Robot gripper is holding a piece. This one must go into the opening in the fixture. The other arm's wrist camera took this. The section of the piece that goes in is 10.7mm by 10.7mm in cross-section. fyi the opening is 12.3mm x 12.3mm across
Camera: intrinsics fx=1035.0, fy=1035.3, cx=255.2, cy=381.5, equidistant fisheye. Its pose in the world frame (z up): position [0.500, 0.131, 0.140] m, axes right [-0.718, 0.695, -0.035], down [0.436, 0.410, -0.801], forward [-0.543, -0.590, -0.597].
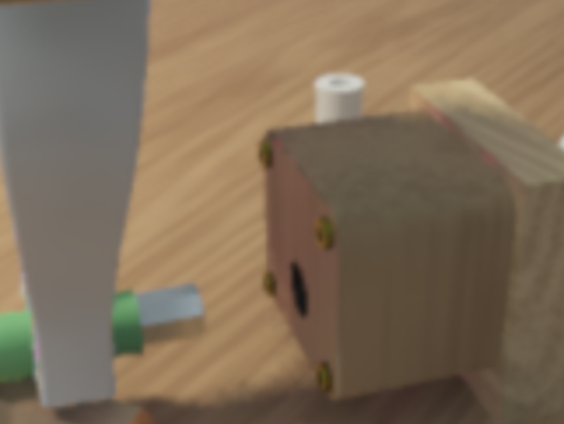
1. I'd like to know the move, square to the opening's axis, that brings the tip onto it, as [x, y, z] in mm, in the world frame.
[0.0, 0.0, 0.4]
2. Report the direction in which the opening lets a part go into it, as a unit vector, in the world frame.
[-0.88, 0.47, 0.00]
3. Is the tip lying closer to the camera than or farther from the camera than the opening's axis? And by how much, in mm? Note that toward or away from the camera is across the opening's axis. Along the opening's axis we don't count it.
Hard to tell from this view: probably between 7.0 mm closer and 5.0 mm farther. A closer look or another angle would help.
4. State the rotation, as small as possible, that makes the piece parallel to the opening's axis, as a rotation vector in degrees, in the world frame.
[0, 0, 0]
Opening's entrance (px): (298, 289)
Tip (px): (199, 309)
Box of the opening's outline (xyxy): [289, 259, 308, 319]
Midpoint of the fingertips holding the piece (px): (69, 362)
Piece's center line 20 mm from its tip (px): (103, 328)
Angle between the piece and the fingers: 94°
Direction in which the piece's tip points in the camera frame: [0.96, -0.20, 0.20]
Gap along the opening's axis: 21.7 mm
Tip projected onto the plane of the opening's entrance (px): (299, 291)
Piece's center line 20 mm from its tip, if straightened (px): (103, 327)
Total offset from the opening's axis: 0.4 mm
